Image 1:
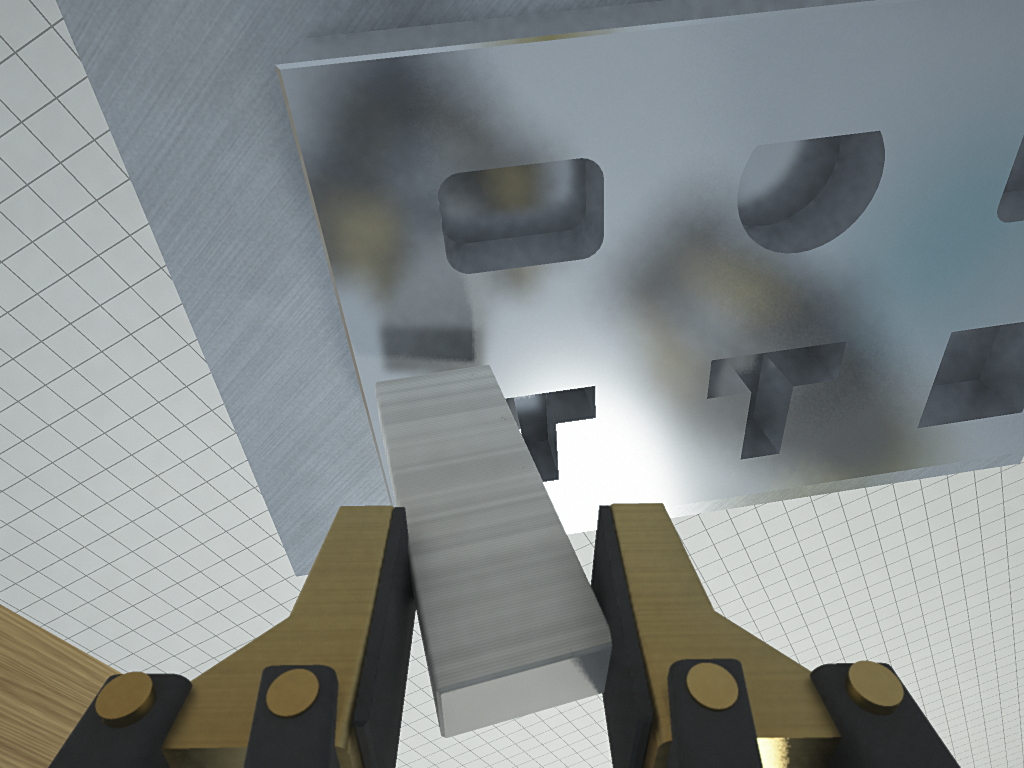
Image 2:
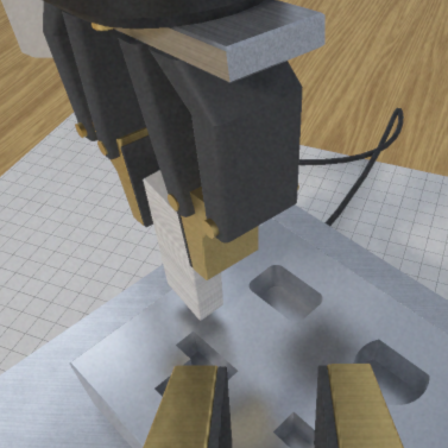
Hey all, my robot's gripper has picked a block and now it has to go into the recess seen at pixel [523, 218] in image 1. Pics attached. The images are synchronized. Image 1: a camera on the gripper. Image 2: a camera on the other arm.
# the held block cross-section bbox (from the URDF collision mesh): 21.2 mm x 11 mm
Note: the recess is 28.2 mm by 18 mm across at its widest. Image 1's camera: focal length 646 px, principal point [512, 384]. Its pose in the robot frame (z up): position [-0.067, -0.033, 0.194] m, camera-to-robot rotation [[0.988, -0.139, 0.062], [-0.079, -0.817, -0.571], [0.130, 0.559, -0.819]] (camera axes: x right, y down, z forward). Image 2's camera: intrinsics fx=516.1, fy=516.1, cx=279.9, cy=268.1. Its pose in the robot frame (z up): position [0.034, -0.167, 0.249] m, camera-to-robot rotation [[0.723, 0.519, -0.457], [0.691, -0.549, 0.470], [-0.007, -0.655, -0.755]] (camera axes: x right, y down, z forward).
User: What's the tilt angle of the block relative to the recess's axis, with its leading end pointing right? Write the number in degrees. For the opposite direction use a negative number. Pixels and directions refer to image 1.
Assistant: -8.4
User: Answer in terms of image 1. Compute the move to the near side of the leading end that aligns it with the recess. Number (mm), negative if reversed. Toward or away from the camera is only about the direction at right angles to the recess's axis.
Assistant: 27.6
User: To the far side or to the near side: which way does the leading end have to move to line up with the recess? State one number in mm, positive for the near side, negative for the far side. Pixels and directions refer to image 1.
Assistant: 27.6
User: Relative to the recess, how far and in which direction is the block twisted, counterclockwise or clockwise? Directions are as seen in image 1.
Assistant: It's twisted 4.9° clockwise.
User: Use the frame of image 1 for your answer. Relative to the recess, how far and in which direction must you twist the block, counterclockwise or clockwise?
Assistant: Twist it 4.9° counterclockwise.
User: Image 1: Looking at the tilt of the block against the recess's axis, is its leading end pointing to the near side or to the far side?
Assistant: Near side
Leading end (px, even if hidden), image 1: [434, 395]
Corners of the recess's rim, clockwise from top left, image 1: [434, 175], [604, 155], [603, 256], [449, 276]
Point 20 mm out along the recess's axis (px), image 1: [543, 265]
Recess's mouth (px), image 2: [285, 292]
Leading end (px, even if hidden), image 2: [195, 293]
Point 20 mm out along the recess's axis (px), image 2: [285, 258]
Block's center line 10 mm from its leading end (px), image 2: [193, 280]
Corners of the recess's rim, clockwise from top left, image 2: [244, 285], [275, 261], [327, 298], [296, 325]
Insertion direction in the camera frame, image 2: [0.01, 0.66, 0.76]
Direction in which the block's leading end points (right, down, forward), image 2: [-0.06, 0.54, 0.84]
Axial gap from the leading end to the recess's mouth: 8.0 mm
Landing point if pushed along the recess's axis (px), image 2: [198, 306]
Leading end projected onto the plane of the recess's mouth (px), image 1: [433, 372]
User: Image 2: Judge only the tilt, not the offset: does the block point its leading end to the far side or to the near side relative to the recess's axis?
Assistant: Far side
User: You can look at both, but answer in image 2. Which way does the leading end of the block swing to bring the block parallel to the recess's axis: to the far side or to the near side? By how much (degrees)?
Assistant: 8.7 degrees to the near side
